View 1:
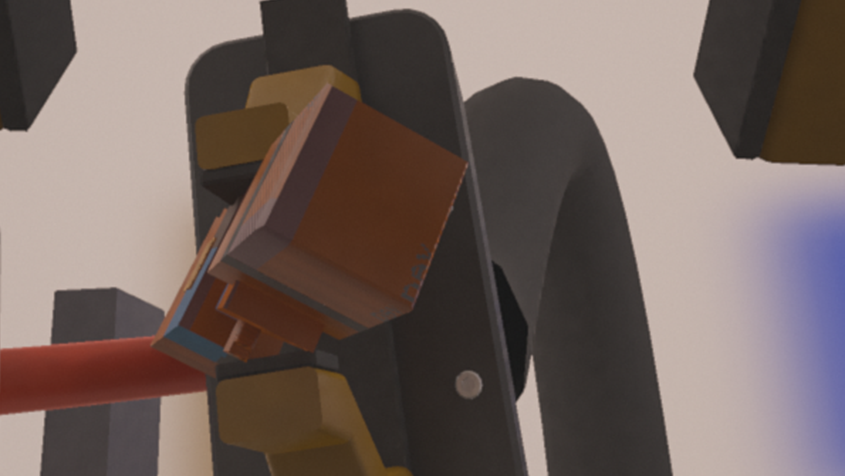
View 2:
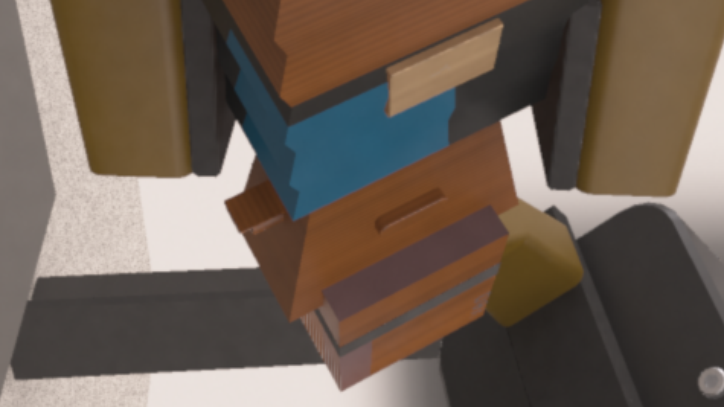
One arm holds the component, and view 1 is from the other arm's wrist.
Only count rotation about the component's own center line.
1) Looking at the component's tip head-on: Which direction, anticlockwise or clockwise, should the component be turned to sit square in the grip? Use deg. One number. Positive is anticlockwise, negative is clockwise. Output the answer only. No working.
+31.2
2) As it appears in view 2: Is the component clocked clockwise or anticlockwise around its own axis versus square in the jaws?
anticlockwise
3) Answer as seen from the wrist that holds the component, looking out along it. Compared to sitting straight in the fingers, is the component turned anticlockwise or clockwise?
anticlockwise
